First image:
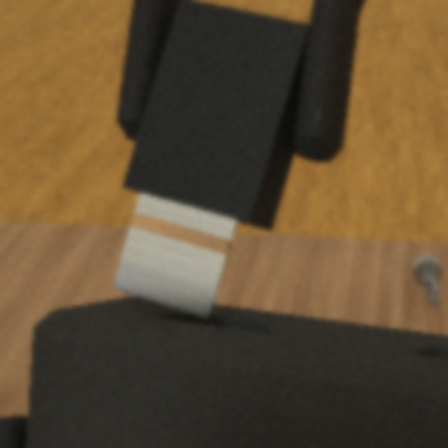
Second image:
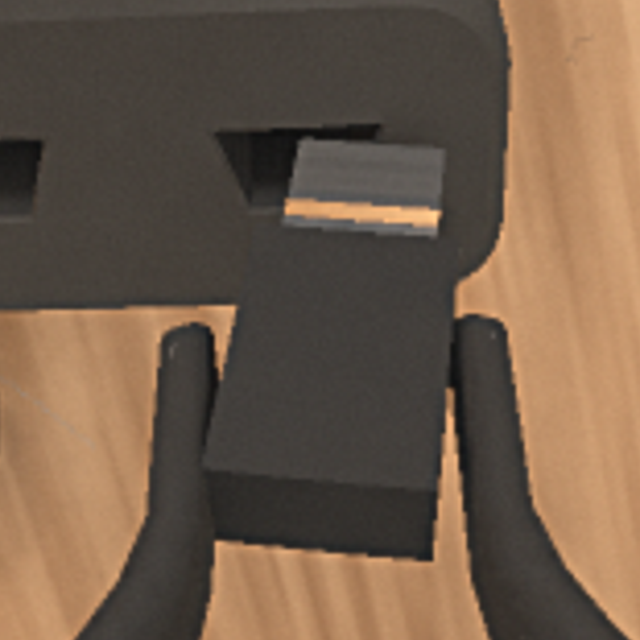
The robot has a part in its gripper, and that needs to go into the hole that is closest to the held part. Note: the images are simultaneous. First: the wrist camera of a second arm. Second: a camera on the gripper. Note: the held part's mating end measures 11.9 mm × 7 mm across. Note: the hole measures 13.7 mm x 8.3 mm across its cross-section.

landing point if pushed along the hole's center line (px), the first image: [169, 314]

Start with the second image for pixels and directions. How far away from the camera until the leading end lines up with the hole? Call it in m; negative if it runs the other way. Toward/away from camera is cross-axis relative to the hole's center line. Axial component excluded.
0.0003

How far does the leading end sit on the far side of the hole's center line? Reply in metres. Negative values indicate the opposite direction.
-0.0003
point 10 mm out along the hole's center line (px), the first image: [230, 232]
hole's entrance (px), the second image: [298, 170]
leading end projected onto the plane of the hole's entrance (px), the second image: [372, 164]
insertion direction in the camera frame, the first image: [-0.11, 0.99, 0.07]
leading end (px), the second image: [372, 172]
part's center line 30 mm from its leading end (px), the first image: [245, 52]

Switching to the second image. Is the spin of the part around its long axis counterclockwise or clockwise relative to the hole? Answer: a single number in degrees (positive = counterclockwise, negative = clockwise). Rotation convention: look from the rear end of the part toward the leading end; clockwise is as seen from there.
-1

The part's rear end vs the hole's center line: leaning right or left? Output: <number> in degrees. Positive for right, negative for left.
-9

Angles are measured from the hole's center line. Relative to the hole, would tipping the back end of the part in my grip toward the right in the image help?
Yes
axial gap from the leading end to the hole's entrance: 0.0011 m

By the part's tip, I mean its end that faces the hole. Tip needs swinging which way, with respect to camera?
Away from the camera.

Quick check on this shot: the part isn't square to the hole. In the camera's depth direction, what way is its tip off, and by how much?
Toward the camera, 6°
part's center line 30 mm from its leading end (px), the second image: [326, 471]
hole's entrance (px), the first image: [221, 321]
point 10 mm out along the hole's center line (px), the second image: [300, 248]
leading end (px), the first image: [170, 304]

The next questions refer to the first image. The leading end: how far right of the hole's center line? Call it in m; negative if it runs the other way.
-0.0059

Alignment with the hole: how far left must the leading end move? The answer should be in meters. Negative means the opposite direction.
-0.0059
